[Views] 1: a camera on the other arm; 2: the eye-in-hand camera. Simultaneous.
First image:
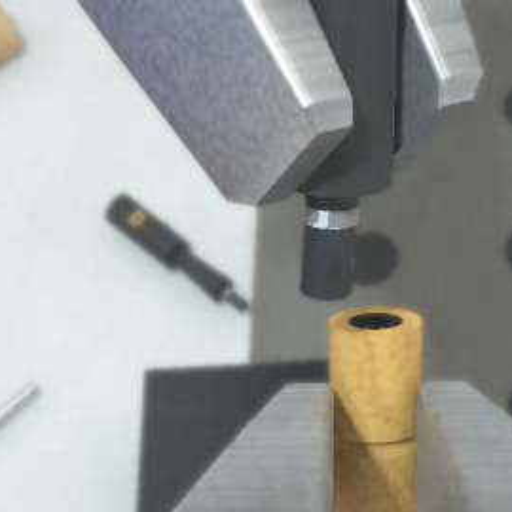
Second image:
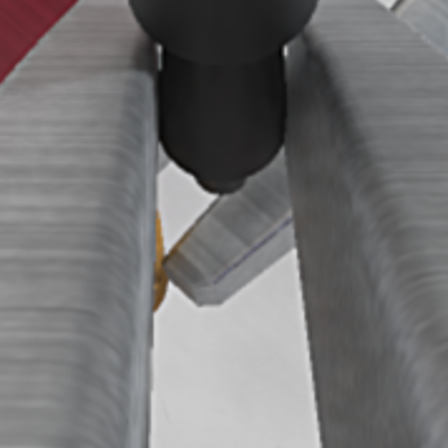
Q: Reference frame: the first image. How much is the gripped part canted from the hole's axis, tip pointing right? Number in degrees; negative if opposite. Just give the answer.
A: -4

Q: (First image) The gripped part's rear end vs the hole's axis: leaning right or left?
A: Right

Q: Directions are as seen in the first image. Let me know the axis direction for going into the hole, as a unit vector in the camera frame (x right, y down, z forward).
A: [0.06, 0.90, 0.43]

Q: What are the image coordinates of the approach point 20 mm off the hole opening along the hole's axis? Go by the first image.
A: (376, 116)

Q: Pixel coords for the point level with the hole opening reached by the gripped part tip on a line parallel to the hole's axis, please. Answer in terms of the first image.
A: (326, 352)

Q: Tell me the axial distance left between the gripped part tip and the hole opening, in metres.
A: 0.006 m

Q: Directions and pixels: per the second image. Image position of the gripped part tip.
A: (221, 170)

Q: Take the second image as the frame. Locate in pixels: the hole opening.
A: (108, 227)

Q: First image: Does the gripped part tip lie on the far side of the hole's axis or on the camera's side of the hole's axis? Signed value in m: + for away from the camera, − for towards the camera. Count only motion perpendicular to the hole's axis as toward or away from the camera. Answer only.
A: -0.009

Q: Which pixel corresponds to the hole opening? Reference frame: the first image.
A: (375, 321)

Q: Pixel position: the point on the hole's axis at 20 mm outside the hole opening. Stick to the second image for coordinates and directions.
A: (92, 165)

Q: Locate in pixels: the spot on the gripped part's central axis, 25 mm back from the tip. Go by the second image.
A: (222, 38)

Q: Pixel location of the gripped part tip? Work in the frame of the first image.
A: (325, 292)

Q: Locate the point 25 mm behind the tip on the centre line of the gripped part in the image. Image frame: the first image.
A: (344, 4)

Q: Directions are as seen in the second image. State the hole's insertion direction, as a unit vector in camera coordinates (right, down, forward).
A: [0.14, 0.28, 0.95]

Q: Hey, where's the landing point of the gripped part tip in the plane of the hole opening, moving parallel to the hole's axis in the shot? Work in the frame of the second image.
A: (220, 188)

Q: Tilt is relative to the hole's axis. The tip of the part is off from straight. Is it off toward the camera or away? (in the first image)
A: away

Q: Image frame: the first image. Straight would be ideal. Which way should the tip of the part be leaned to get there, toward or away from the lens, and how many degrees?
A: Toward the lens, 5°
